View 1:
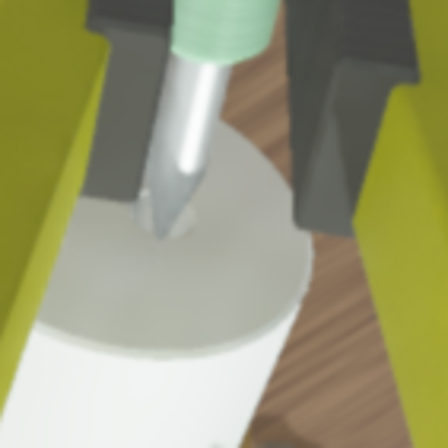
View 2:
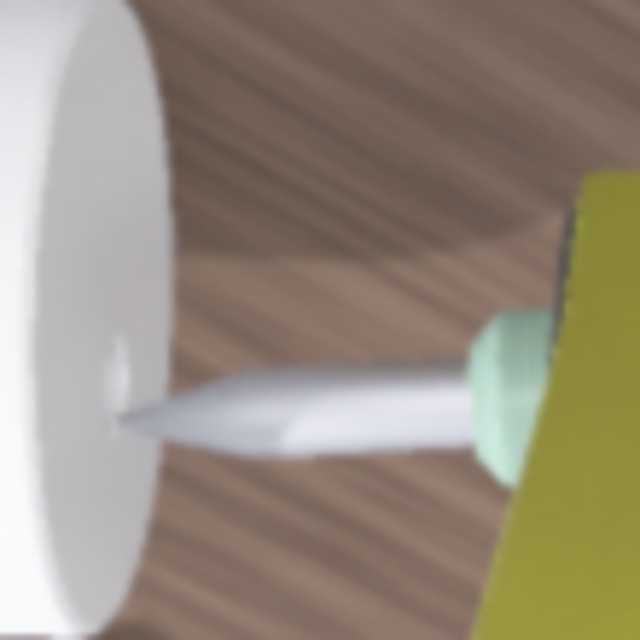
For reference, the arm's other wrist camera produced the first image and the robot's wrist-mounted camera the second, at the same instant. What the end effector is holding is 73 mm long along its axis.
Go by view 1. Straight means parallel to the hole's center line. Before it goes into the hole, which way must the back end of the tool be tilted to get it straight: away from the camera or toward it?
The back end must be tilted 2° away from the camera.
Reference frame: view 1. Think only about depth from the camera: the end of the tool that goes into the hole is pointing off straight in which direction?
Away from the camera
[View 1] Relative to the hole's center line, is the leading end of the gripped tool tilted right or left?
right
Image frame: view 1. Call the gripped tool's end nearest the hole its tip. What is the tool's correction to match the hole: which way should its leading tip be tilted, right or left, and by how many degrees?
Left, 6 degrees
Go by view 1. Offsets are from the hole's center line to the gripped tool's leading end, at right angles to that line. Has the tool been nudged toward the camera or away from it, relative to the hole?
Toward it
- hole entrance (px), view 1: (162, 212)
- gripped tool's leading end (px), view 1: (159, 237)
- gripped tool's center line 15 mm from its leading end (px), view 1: (186, 118)
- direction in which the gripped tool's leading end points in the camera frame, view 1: [-0.19, 0.85, 0.50]
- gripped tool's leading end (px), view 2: (119, 421)
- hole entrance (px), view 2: (115, 385)
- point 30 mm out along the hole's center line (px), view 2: (549, 400)
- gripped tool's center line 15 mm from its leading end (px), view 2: (340, 408)
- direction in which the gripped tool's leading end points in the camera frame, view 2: [-1.00, 0.06, 0.03]
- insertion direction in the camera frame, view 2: [-1.00, -0.03, -0.03]
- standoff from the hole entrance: 1 mm
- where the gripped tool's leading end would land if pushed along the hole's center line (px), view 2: (98, 421)
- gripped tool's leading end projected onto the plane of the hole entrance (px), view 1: (156, 247)
